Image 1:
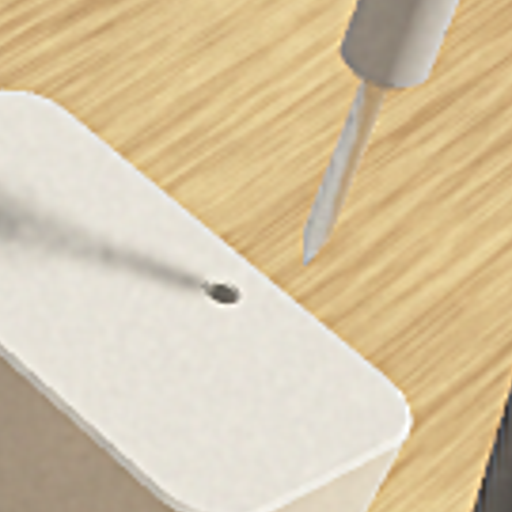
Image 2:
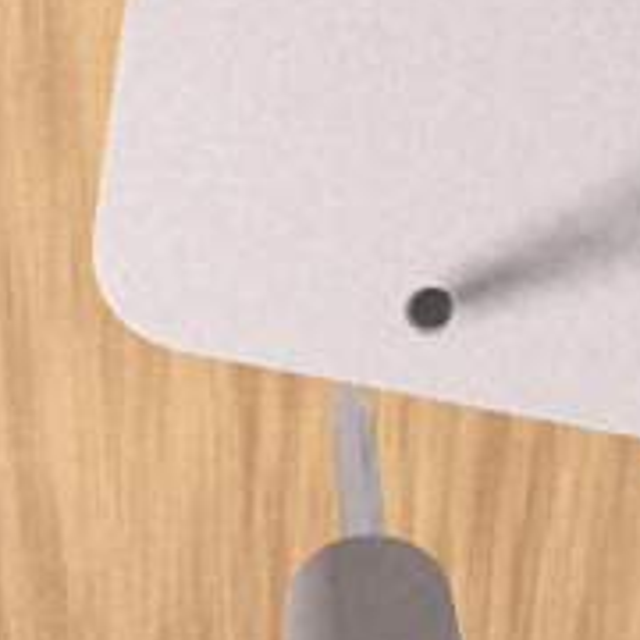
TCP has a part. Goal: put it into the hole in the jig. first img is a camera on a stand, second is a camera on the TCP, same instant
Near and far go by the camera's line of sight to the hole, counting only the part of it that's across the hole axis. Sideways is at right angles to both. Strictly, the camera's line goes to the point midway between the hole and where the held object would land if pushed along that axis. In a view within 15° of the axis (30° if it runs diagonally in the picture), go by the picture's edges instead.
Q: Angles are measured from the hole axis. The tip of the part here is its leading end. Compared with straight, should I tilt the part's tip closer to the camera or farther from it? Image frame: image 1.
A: Farther from the camera.

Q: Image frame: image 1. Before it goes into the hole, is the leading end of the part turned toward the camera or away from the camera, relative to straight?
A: toward

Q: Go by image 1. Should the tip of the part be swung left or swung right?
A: It should be swung left.

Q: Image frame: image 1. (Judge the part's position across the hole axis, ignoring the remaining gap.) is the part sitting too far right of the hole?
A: yes
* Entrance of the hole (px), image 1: x=222, y=291
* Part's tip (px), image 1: x=304, y=263
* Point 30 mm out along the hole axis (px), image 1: x=295, y=138
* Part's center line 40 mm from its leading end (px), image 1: x=394, y=34
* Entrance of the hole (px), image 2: x=432, y=310
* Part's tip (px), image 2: x=347, y=385
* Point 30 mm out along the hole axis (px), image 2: x=435, y=444
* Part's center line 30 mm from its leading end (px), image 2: x=364, y=564
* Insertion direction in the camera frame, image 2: [0.01, -0.35, 0.94]
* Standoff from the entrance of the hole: 9.1 mm
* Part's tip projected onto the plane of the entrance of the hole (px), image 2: x=351, y=348
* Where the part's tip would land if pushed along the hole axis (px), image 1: x=282, y=309
